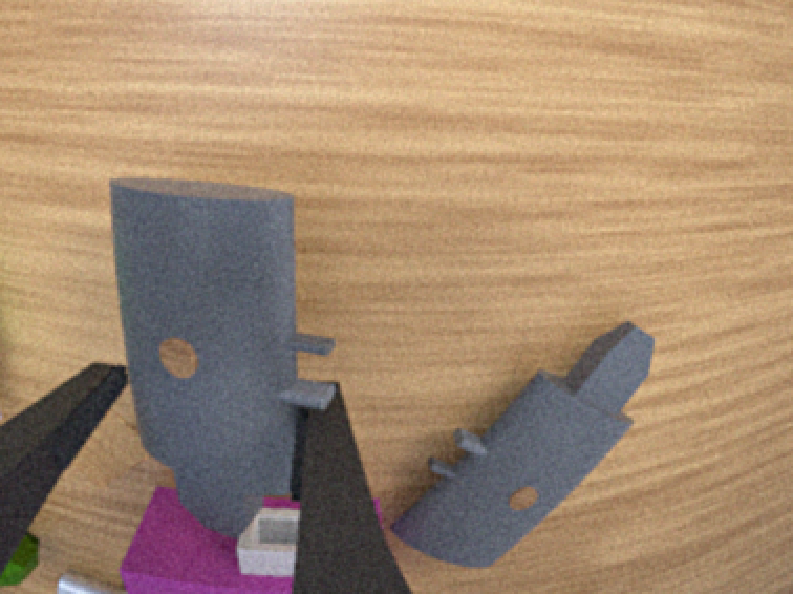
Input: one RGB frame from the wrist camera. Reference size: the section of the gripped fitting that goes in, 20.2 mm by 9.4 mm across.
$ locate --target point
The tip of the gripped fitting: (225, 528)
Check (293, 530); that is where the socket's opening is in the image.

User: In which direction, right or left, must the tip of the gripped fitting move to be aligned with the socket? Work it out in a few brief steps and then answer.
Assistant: Leading end at (225, 528), socket at (293, 530)
Gap along the axis ≈ 1.6 mm
Pushed straight in, it lands at (225, 532)
Its miss has a component of 67.9 px left
Scale that way ≈ 3.68 px/mm
Offset = 67.9 / 3.68 = 18.5 mm
Answer: Right

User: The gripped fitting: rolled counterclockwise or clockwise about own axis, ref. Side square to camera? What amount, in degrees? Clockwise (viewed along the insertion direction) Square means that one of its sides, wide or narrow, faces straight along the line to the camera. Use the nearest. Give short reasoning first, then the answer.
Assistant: Across its leading end, its midline runs from (209, 522) to (241, 534)
Square to the camera, that would run from (206, 529) to (243, 526)
So it's rolled about 36° clockwise
Answer: Clockwise, 36°

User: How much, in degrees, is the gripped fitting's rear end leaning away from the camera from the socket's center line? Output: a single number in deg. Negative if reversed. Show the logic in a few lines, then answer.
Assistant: If it were straight, the gripped fitting would be seen about 43° from end-on
It's seen about 43° from end-on
Its rear end leans 43 - 43 = 0°
Answer: 0

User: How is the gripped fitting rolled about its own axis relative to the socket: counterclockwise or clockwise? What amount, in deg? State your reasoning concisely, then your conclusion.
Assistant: Across its leading end, its midline runs from (209, 522) to (241, 534)
Matched to the socket, that would run from (206, 526) to (243, 530)
So it's rolled about 20° clockwise
Answer: Clockwise, 20°

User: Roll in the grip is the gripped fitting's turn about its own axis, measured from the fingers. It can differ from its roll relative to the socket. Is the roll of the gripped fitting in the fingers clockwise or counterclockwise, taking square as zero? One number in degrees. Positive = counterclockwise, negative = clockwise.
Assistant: -20

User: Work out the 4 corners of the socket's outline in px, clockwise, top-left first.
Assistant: (257, 516), (332, 518), (332, 543), (253, 540)

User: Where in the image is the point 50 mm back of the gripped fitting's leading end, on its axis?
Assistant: (205, 385)

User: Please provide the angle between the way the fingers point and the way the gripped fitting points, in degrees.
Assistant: 90°

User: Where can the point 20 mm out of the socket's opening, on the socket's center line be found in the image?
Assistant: (290, 481)
